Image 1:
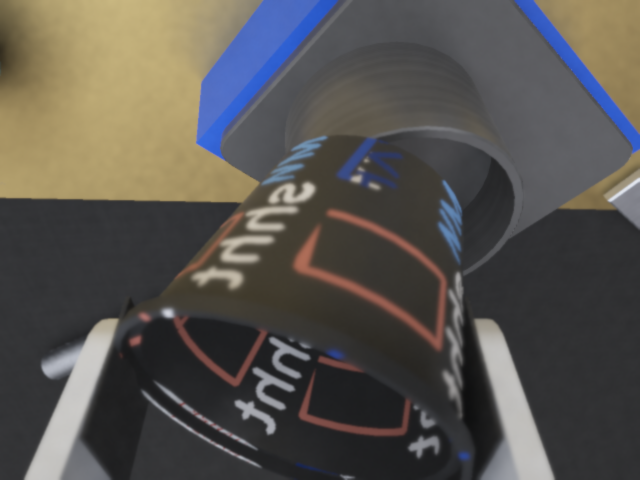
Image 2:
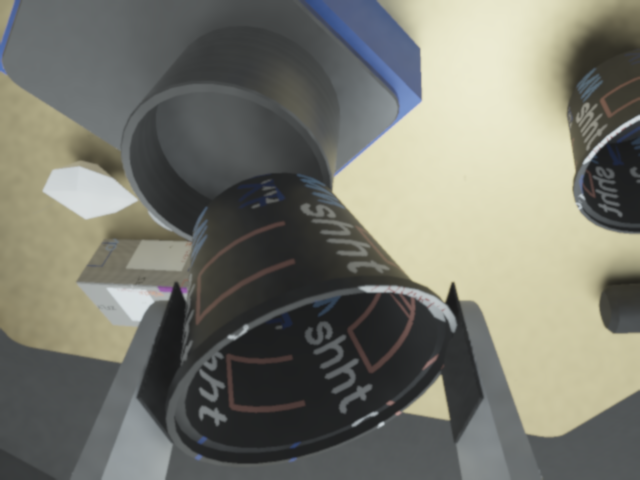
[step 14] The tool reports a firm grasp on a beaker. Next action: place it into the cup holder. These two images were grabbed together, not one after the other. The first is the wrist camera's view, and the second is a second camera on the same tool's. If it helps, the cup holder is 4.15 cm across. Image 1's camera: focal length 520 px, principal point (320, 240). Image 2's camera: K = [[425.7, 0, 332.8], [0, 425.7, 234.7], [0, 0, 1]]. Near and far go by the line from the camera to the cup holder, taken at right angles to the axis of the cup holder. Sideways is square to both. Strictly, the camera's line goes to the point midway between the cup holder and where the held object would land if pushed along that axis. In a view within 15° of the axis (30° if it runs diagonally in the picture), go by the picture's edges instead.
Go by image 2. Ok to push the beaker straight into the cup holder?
No. Swing the beaker's back end 20° left and 10° farther from the camera, pivoting on its leading end. Move the beaker 0.0126 m left and 0.0055 m closer to the camera. Then push it straight in.
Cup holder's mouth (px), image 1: (405, 226)
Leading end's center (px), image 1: (362, 216)
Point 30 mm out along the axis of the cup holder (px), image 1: (440, 364)
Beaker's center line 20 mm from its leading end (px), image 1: (325, 311)
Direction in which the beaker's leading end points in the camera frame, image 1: [0.32, -0.72, 0.62]
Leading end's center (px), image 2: (272, 238)
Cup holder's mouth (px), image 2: (228, 183)
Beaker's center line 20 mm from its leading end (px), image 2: (296, 307)
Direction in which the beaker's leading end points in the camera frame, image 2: [-0.32, -0.63, 0.71]
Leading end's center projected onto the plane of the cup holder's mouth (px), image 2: (277, 218)
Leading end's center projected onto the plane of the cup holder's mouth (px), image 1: (357, 191)

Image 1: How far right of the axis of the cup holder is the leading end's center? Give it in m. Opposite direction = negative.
-0.0073

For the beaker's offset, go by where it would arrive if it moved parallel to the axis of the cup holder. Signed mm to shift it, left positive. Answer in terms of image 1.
-7.3 mm

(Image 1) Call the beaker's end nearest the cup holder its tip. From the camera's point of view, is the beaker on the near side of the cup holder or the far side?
The near side.

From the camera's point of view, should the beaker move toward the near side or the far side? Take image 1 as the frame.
Toward the far side.
